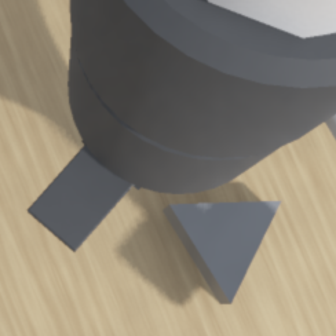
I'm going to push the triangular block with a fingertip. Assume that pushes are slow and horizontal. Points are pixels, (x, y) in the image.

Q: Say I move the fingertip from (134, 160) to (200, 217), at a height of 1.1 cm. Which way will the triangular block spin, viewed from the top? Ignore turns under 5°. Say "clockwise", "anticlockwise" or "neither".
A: anticlockwise
